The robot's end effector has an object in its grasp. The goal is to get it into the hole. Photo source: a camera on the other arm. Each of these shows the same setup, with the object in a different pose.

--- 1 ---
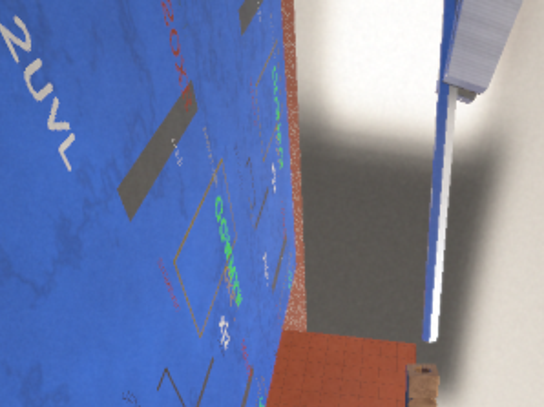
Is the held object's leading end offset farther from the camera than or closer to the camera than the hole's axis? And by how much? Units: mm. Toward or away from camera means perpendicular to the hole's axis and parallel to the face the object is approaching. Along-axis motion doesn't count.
3.2 mm farther

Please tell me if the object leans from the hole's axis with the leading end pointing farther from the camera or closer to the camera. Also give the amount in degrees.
4° farther
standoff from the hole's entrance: 5.6 mm

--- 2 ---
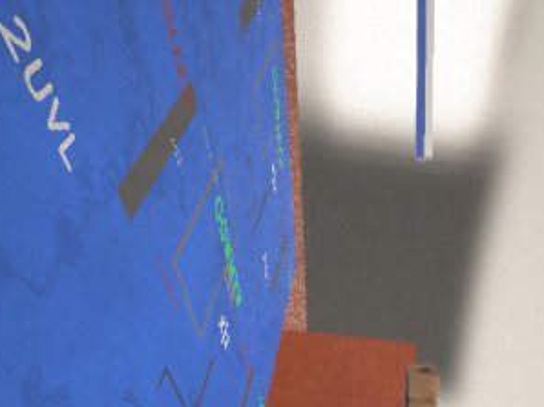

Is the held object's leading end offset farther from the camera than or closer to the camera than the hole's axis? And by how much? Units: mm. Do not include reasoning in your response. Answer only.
7.9 mm farther

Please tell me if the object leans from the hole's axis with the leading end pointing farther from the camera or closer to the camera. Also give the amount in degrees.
12° closer
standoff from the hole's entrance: 37.9 mm

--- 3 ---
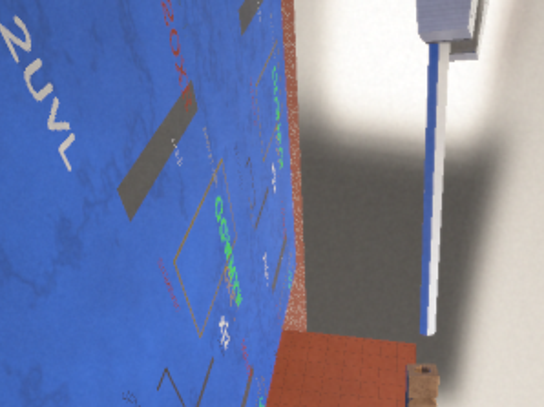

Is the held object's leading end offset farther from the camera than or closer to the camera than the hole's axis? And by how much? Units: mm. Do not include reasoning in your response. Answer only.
2.9 mm closer

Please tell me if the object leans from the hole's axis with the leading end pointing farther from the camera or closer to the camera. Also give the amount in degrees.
7° farther
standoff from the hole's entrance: 8.9 mm

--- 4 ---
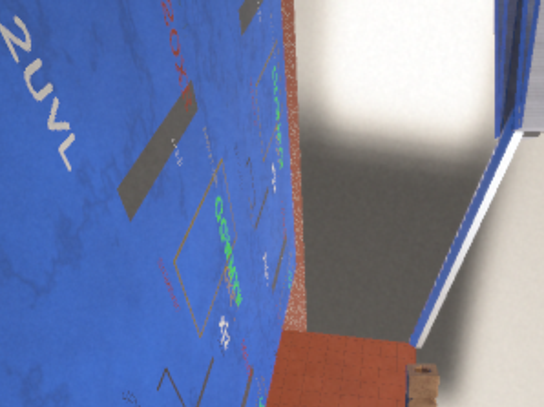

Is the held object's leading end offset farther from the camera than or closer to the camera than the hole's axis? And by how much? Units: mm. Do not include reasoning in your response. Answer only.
6.2 mm farther

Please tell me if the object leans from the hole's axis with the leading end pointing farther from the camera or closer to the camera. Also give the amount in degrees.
10° farther
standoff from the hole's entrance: 3.4 mm

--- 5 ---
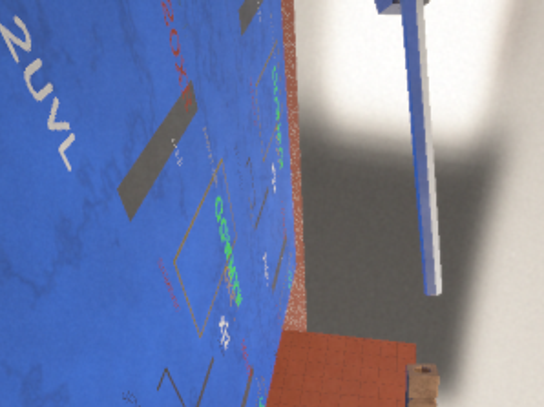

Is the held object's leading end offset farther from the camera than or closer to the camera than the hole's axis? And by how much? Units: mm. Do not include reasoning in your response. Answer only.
1.3 mm closer

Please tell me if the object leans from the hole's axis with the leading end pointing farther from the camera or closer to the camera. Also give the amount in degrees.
2° farther
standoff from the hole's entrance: 16.0 mm

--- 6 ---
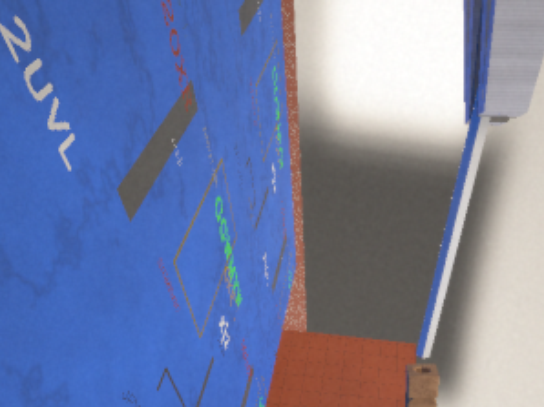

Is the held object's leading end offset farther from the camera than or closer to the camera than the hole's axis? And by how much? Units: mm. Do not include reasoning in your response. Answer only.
1.6 mm farther

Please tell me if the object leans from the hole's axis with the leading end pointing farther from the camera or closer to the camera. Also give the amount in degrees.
4° farther
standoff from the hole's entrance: 2.6 mm

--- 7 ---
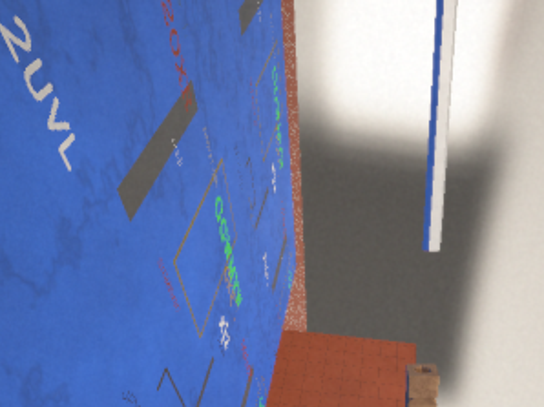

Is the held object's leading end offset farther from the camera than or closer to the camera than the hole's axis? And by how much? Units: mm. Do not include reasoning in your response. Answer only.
1.3 mm farther

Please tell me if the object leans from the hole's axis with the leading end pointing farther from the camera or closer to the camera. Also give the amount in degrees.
0°
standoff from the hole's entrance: 23.3 mm

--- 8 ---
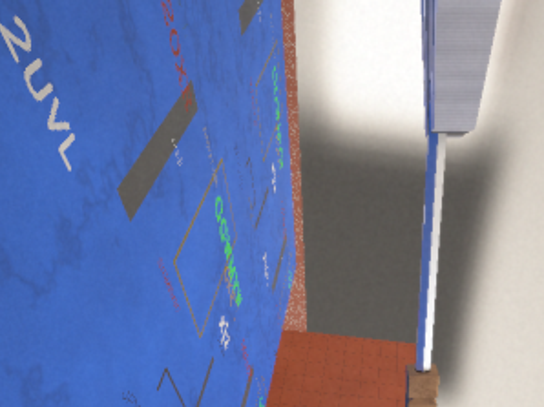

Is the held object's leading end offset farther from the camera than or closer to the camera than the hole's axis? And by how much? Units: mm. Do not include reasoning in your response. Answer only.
0.0 mm

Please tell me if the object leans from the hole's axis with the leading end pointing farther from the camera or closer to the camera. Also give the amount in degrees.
0°
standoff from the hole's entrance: 0.1 mm
